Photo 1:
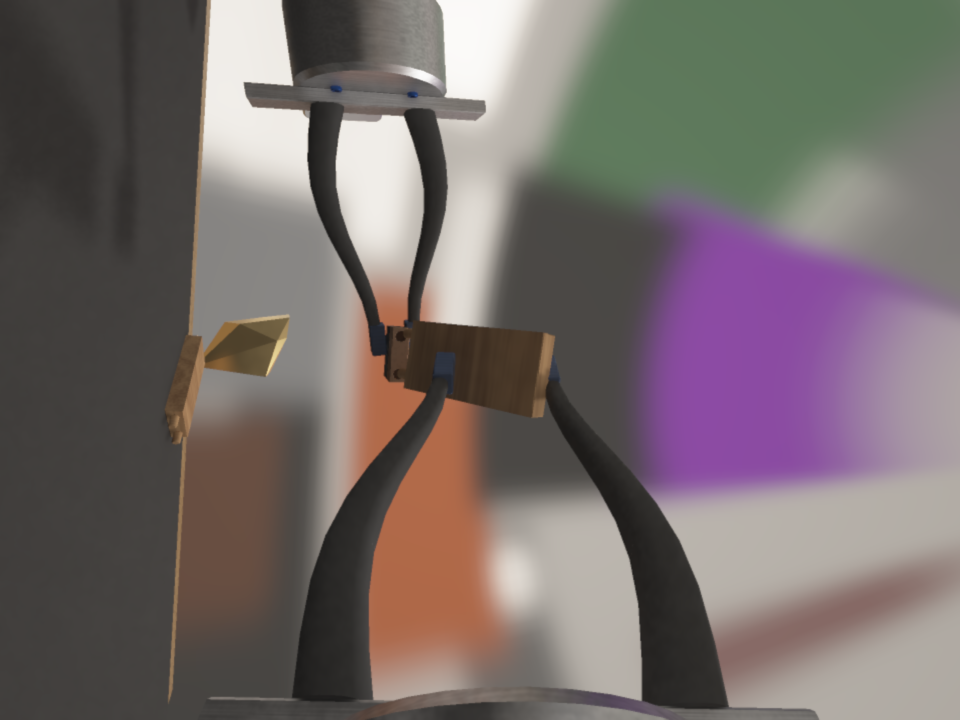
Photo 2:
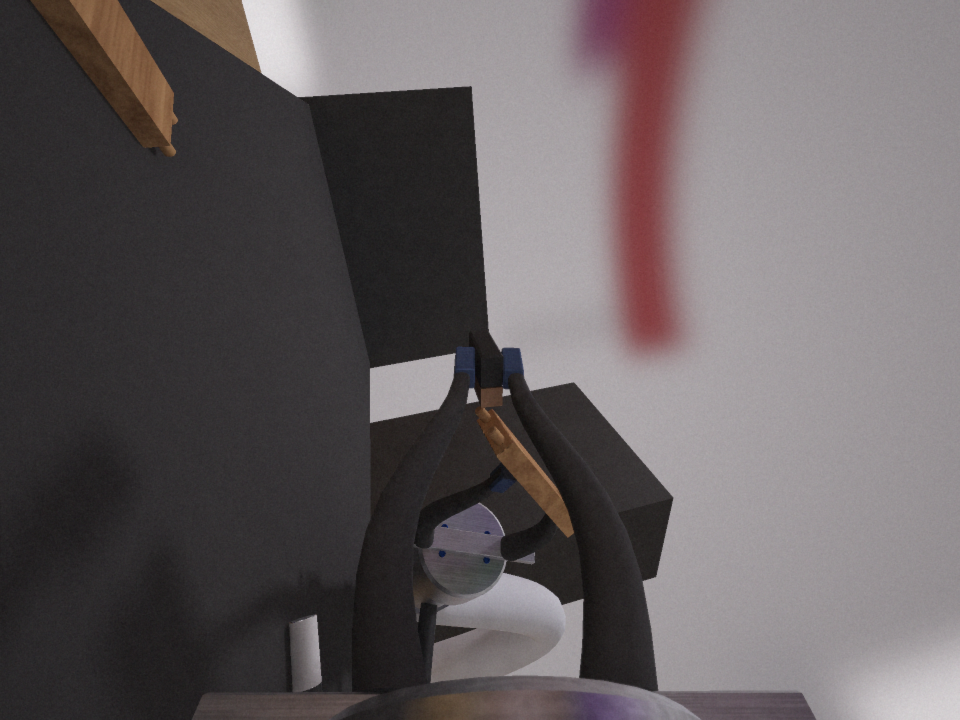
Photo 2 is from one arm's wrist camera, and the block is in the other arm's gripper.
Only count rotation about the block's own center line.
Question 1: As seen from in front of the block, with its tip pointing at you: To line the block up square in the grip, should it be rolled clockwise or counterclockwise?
Clockwise
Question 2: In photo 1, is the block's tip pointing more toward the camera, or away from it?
Away
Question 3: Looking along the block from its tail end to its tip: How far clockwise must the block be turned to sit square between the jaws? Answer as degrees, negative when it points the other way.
-12
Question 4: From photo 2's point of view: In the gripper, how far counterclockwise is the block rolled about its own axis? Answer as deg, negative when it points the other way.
12
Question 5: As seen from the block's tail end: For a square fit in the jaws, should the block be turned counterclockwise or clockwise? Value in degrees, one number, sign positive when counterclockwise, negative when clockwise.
12
